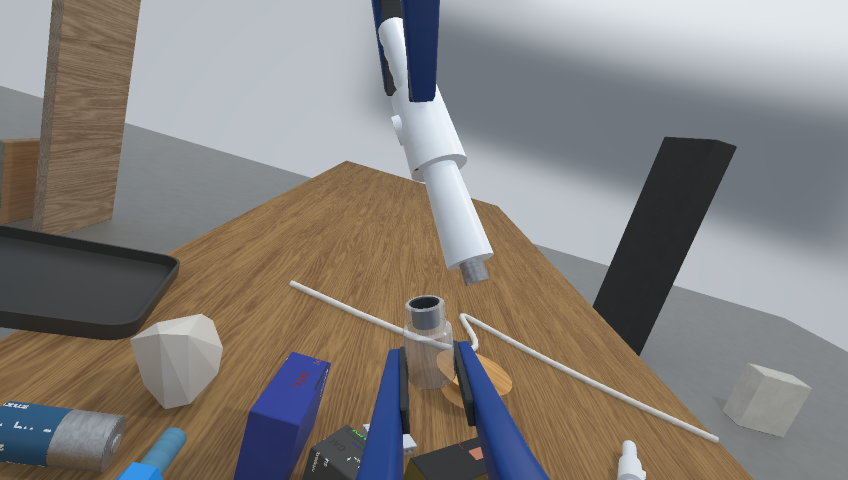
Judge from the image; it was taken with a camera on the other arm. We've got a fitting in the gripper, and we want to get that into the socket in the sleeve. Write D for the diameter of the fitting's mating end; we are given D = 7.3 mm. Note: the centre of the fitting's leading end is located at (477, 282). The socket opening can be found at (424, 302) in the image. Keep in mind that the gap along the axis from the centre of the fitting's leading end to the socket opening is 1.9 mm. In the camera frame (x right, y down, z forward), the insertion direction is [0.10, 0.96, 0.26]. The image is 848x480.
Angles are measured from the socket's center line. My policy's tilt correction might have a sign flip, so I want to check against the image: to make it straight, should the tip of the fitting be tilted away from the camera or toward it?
The tip should be tilted away from the camera.
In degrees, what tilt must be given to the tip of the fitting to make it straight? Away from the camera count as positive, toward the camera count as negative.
+28.0°
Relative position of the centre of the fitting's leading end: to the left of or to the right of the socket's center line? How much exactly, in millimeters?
16 mm right
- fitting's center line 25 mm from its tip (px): (451, 205)
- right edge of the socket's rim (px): (438, 301)
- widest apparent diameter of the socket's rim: 28 px
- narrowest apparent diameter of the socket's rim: 11 px
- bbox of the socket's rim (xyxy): [410, 296, 438, 308]
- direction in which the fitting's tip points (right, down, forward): [0.29, 0.93, -0.23]
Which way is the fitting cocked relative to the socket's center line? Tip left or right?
right
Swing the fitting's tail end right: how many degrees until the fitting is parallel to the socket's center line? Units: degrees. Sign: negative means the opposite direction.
12.7
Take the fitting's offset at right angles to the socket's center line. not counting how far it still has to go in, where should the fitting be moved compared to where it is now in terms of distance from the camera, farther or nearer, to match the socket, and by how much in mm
nearer, 7 mm
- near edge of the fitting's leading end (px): (476, 281)
